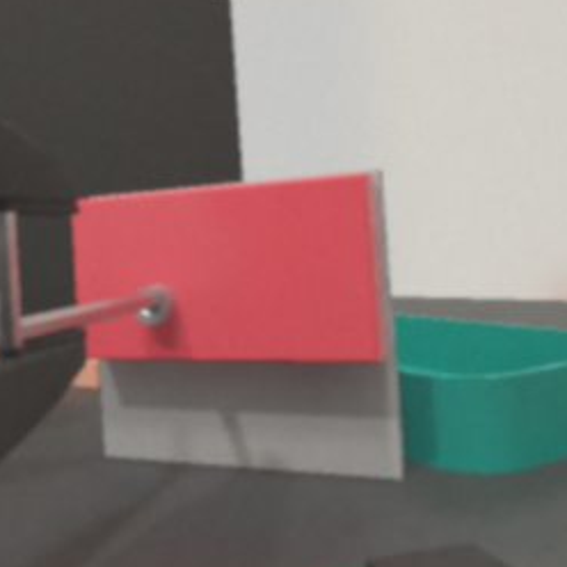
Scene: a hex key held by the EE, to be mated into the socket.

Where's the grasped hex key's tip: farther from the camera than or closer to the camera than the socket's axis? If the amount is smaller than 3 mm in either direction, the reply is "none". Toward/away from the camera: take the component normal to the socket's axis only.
none

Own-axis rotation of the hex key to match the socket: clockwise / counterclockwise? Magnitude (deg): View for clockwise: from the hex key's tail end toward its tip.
Hard to tell from this view: probably between 5° clockwise and 29° counterclockwise. A closer look or another angle would help.
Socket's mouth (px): [150, 305]
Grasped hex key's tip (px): [152, 299]
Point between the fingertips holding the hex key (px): [72, 271]
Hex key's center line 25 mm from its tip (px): [113, 308]
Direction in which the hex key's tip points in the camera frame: [0.41, 0.00, 0.91]
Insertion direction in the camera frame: [0.41, 0.00, 0.91]
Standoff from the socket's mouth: 1 mm
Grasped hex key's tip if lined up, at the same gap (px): [148, 306]
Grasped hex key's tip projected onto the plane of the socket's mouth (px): [154, 298]
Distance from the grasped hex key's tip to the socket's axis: 3 mm
